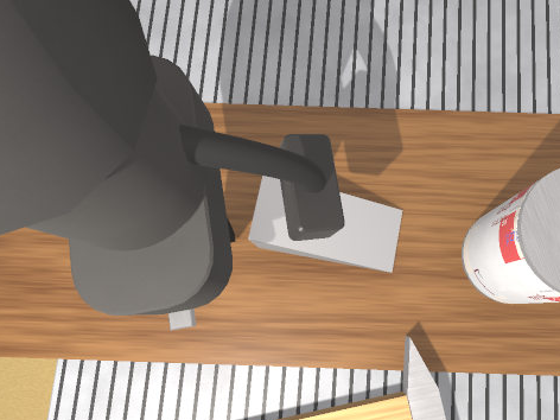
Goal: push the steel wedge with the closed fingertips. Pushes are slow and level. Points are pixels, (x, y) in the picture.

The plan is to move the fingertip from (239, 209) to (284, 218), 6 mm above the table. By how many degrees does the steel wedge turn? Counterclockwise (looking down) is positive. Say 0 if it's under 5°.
0
